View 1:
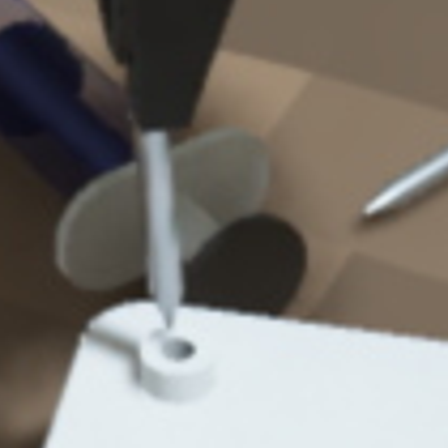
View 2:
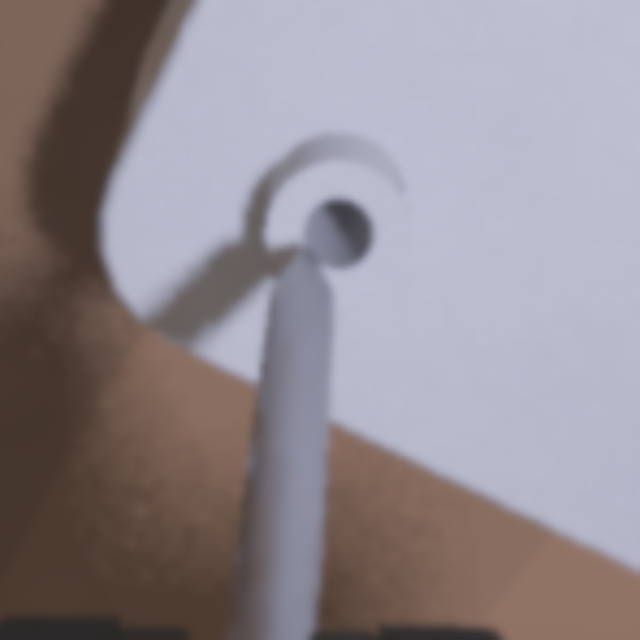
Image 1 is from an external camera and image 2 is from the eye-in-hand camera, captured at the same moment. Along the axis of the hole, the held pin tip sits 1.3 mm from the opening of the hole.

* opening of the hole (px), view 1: (177, 349)
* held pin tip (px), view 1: (170, 329)
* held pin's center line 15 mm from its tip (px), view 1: (157, 209)
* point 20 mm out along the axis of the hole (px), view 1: (179, 191)
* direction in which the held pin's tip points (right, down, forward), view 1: [0.10, 0.79, 0.60]
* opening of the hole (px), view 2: (338, 233)
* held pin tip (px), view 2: (307, 250)
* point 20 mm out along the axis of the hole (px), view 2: (347, 441)
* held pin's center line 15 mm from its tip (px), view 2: (290, 430)
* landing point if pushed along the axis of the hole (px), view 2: (307, 239)
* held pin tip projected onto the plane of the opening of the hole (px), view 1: (170, 339)
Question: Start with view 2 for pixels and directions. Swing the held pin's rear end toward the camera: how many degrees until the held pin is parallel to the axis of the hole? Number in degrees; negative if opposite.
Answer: 5
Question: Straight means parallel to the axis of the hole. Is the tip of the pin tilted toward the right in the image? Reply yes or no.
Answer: yes
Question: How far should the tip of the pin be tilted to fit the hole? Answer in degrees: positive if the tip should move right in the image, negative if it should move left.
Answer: -3°
